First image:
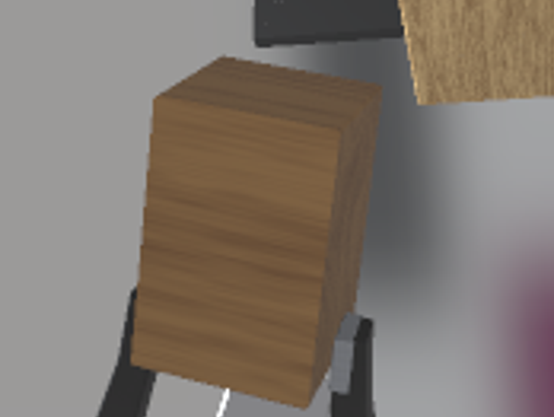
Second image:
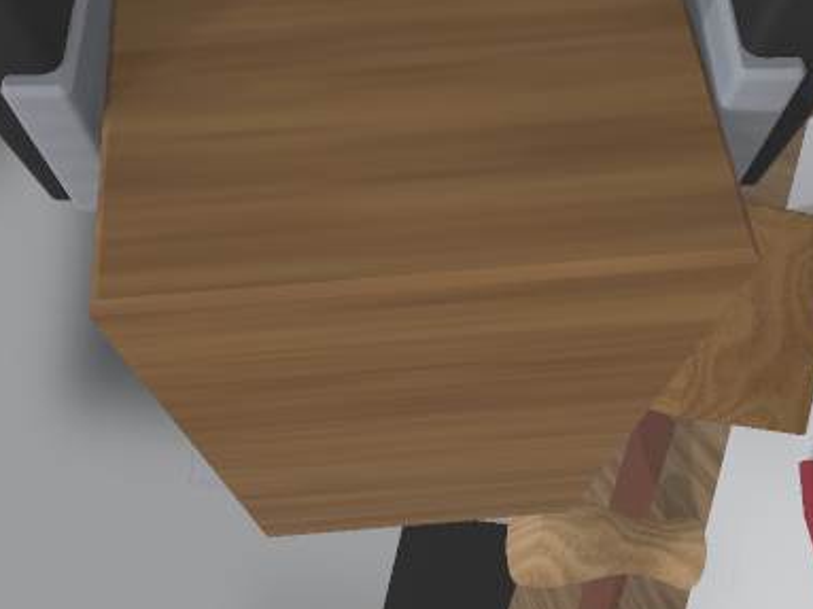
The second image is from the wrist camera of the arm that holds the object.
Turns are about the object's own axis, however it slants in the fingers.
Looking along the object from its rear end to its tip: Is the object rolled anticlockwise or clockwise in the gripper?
anticlockwise
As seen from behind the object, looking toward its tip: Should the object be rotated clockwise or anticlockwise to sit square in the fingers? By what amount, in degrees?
clockwise, 4 degrees
